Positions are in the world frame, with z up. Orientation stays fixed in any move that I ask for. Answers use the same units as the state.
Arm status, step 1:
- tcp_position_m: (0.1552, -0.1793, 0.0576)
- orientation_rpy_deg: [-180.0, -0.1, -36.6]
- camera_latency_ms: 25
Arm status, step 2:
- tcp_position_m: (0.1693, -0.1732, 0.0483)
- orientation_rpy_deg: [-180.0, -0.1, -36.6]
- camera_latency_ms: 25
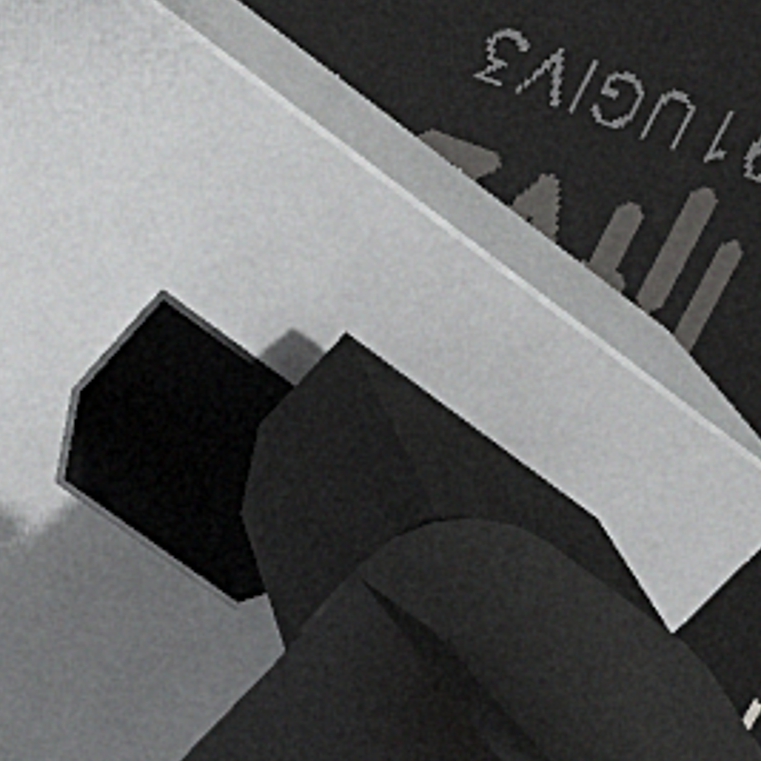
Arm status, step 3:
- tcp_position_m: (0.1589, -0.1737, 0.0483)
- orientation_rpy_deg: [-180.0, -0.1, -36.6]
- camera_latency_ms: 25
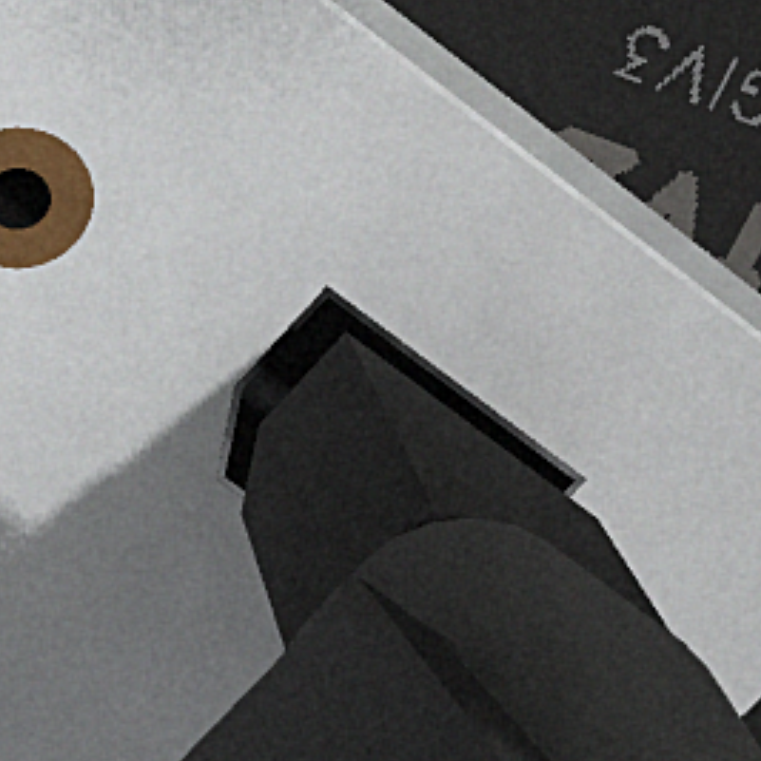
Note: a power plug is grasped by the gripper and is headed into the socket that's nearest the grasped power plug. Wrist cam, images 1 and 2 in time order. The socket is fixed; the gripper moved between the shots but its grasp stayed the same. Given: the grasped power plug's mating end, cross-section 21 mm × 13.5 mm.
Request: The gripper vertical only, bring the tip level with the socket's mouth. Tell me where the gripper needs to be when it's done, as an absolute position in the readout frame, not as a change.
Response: (0.1589, -0.1737, 0.0448)
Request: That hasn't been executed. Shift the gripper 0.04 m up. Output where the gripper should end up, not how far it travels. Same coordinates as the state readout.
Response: (0.1589, -0.1737, 0.0883)
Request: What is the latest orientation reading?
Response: [-180.0, -0.1, -36.6]
